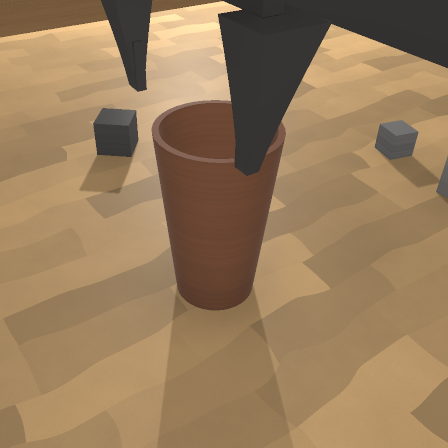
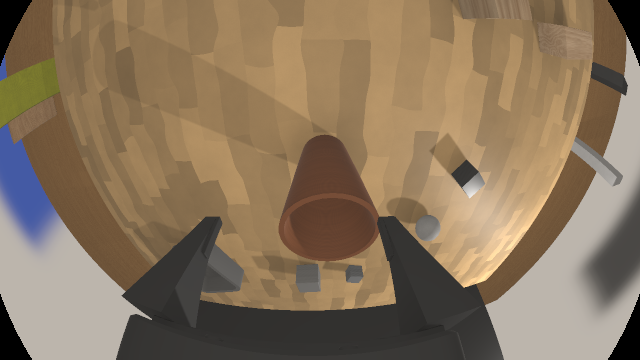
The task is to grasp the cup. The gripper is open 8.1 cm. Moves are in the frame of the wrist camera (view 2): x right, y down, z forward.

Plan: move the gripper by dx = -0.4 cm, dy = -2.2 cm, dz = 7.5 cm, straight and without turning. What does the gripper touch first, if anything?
The cup

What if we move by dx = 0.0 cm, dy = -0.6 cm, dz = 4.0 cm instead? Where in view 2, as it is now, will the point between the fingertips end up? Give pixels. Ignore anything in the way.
(302, 202)

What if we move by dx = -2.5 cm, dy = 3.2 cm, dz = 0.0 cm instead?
(253, 276)

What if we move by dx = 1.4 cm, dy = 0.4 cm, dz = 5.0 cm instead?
(323, 213)

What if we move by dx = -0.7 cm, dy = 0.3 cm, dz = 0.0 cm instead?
(283, 226)
